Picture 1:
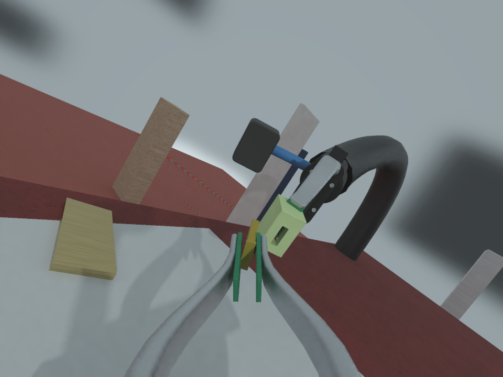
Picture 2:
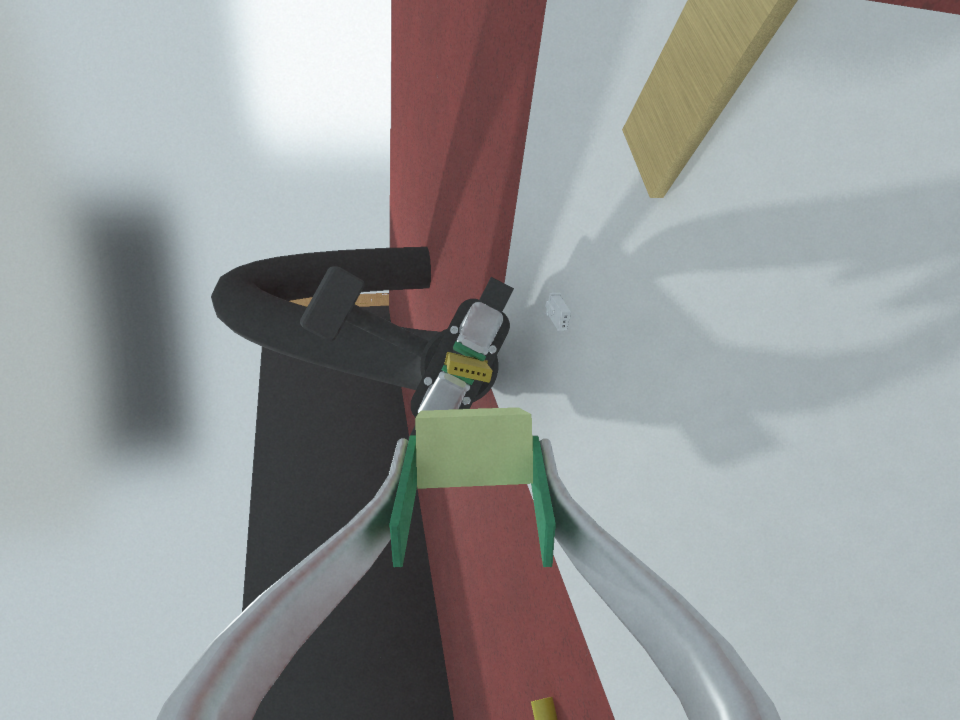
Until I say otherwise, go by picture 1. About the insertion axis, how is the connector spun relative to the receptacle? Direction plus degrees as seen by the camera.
CCW 14°
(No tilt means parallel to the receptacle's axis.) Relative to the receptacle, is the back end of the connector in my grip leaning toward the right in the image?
No
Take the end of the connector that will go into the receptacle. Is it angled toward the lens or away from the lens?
Away from the lens
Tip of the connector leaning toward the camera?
No
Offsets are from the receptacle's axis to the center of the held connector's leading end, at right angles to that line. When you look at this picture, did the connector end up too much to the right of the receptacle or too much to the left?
left
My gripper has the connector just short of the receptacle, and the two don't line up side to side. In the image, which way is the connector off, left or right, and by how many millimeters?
Left, 16.7 mm
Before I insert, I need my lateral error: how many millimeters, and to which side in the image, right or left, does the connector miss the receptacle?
16.7 mm, left
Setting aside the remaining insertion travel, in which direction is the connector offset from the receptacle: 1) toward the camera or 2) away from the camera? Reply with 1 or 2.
1
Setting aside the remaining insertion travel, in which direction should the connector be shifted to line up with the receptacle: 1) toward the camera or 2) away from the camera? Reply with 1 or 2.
2
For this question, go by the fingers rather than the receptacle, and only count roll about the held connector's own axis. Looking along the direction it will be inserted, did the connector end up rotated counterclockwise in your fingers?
No
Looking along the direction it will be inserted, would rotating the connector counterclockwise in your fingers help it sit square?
Yes
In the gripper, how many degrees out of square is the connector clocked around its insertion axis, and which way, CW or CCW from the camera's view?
15° CW
